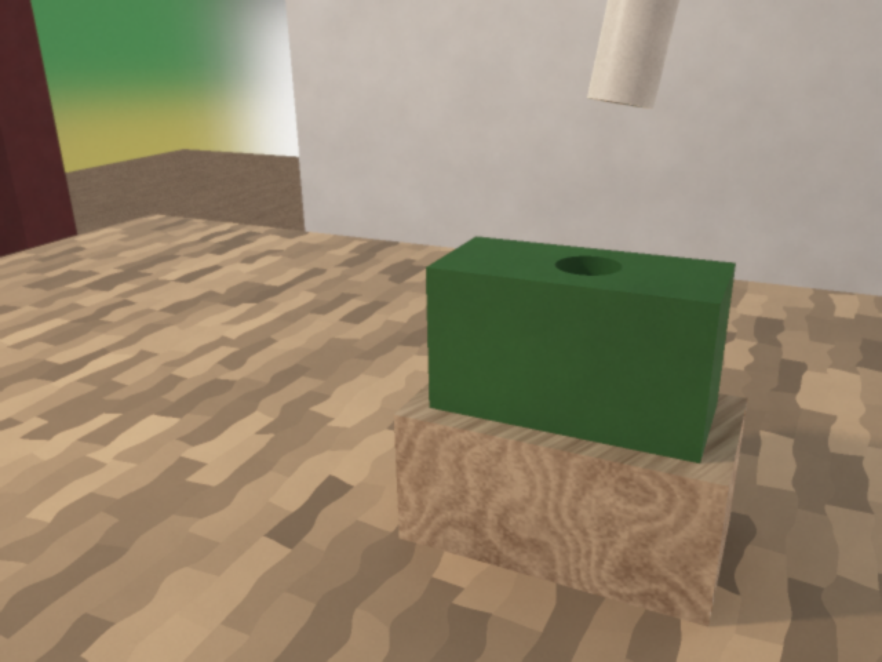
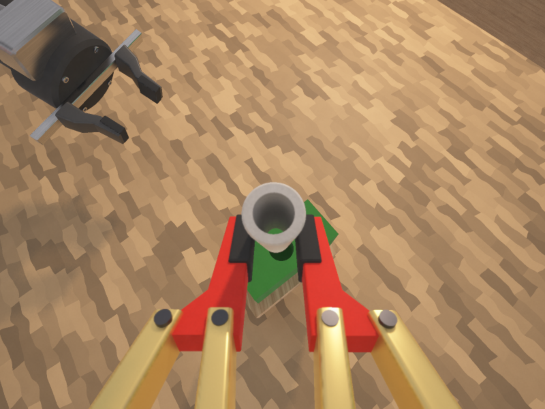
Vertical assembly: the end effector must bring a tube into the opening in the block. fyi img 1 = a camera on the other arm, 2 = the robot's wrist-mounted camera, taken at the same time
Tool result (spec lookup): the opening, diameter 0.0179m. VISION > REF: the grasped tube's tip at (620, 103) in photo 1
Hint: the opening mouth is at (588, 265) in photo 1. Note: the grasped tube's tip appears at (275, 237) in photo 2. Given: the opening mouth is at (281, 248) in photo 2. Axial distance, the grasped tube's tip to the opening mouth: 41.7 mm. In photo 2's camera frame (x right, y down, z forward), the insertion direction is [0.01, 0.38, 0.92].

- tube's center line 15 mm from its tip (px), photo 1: (634, 38)
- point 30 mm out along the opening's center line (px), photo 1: (595, 151)
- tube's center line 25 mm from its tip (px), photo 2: (275, 234)
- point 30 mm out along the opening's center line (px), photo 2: (282, 236)
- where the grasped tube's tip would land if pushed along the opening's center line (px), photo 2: (275, 253)
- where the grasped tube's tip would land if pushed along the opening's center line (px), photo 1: (609, 267)
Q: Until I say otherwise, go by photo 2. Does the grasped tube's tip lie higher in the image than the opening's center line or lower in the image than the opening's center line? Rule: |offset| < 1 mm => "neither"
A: lower
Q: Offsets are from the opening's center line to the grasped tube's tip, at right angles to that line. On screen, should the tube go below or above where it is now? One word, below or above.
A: above
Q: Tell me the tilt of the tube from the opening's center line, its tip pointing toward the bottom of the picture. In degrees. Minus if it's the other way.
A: -11
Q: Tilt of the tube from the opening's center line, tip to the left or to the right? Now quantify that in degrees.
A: 1° right
